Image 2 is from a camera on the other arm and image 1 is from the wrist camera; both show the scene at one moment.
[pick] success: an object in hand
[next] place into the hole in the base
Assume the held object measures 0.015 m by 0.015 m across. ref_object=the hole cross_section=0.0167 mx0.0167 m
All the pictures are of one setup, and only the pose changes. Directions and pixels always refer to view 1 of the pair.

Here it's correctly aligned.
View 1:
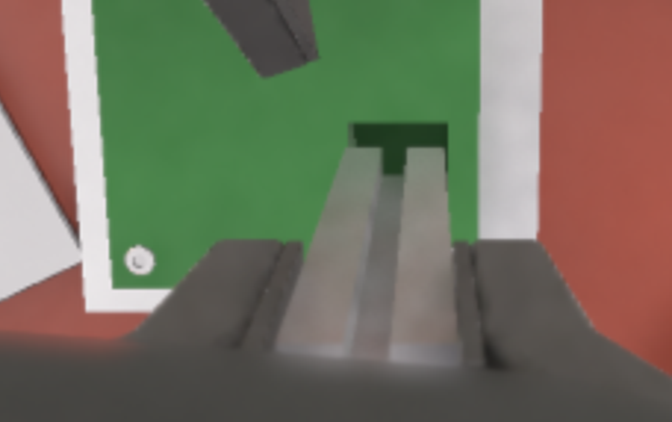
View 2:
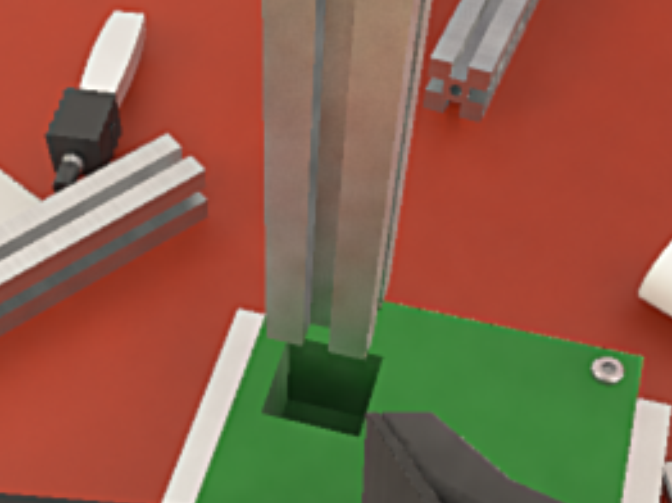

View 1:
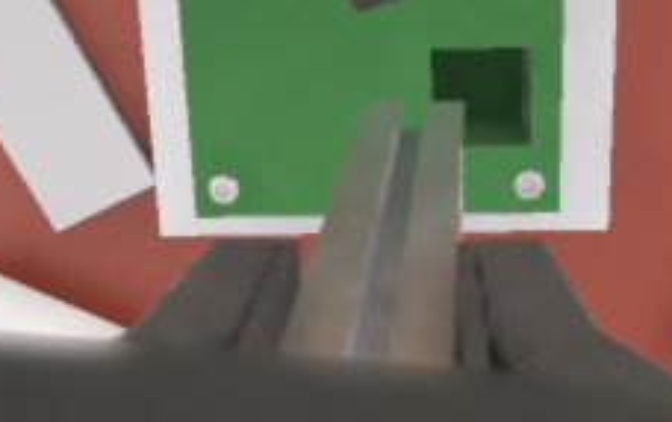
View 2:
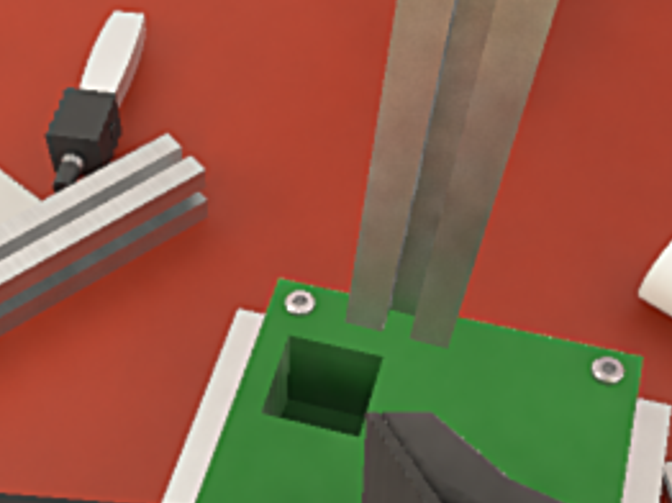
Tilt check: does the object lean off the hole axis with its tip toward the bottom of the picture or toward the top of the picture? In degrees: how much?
1 degree up
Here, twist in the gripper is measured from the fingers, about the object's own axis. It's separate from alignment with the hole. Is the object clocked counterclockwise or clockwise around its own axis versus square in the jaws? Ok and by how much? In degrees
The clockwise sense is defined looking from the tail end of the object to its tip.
0 degrees
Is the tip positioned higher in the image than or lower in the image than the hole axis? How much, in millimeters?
2.7 mm lower
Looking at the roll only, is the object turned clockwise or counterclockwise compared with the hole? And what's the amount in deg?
1 degree clockwise
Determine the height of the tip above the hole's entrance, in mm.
23.7

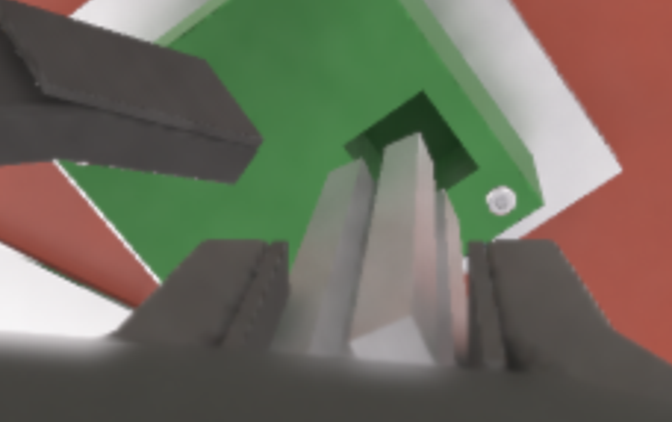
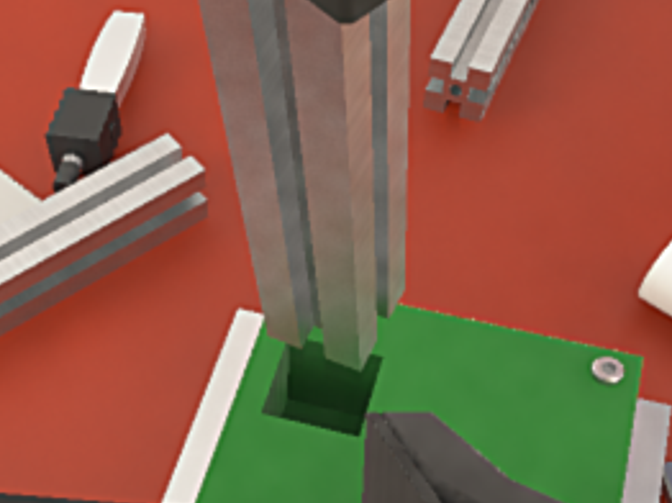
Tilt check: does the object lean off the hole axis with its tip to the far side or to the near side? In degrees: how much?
8 degrees to the far side
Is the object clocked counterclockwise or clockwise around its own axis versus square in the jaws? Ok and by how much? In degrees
24 degrees counterclockwise
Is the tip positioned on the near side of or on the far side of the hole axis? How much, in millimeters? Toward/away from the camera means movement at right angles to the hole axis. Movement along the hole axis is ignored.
0.5 mm to the near side
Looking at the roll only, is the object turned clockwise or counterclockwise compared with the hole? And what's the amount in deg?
11 degrees clockwise
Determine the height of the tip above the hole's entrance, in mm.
22.0

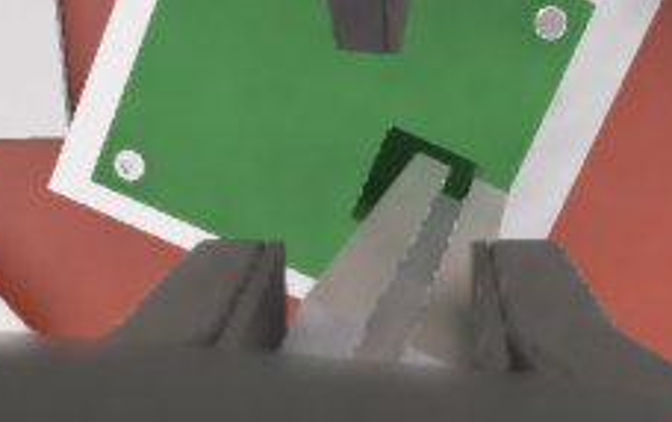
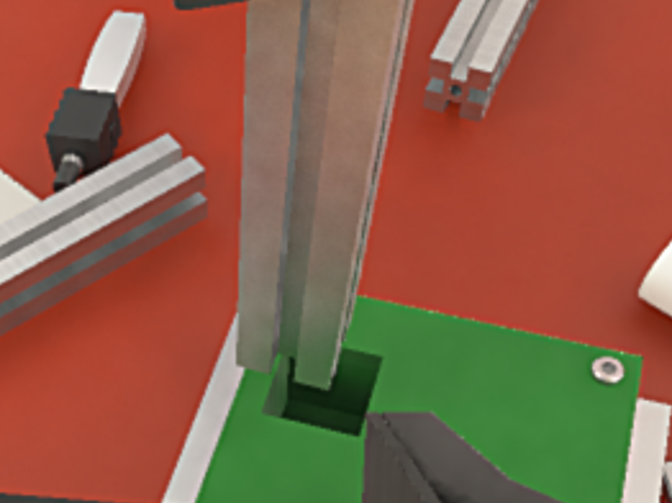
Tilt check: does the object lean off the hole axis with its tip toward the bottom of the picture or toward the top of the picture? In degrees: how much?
1 degree down
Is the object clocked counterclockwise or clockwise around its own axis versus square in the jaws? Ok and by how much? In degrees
24 degrees clockwise
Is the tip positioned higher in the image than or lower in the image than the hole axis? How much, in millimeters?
1.8 mm lower
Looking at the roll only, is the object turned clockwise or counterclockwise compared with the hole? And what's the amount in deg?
0 degrees
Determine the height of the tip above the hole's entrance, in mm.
10.8

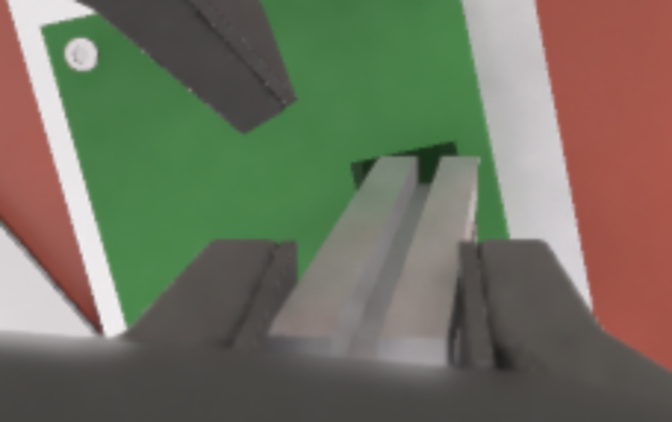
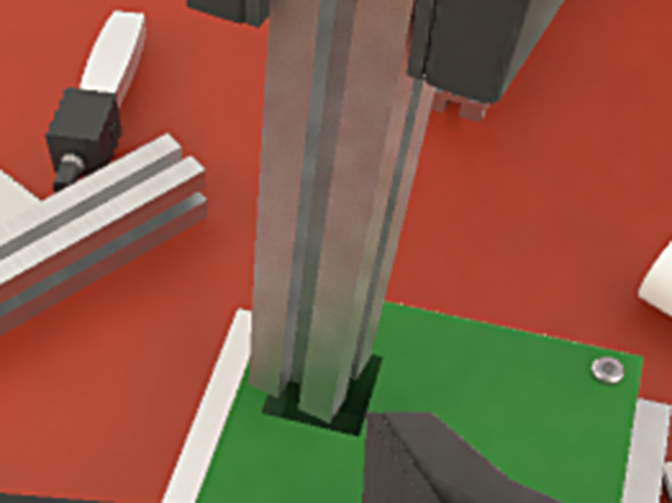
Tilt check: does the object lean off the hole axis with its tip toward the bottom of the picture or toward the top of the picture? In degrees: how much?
0 degrees
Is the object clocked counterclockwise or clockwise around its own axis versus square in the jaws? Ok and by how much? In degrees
0 degrees
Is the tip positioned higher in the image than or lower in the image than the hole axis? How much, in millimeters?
0.4 mm higher
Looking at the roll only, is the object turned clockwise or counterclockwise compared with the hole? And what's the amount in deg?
12 degrees clockwise
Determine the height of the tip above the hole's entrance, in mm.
3.1

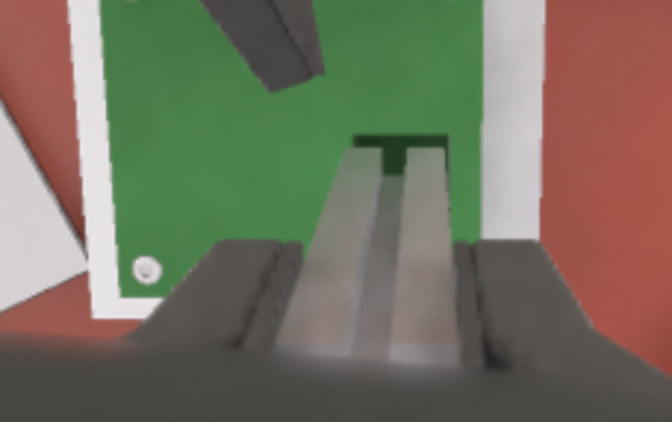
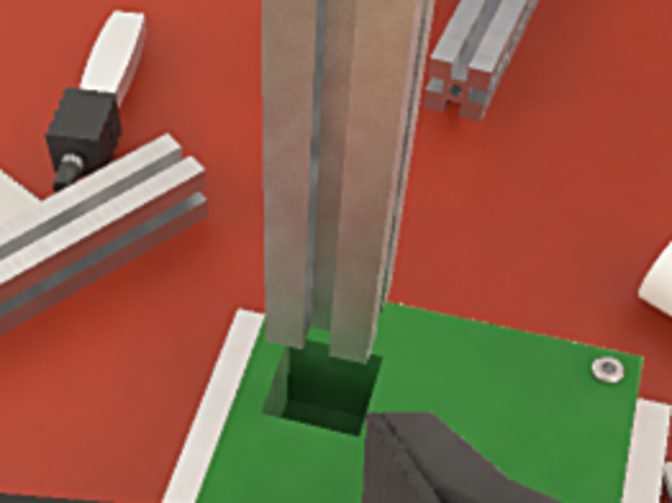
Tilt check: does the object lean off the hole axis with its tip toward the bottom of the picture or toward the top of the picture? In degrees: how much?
0 degrees
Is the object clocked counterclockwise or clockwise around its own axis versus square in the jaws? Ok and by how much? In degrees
0 degrees
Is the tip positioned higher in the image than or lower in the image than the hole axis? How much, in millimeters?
2.3 mm higher
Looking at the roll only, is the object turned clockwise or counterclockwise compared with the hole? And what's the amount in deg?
0 degrees
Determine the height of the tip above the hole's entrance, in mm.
22.2
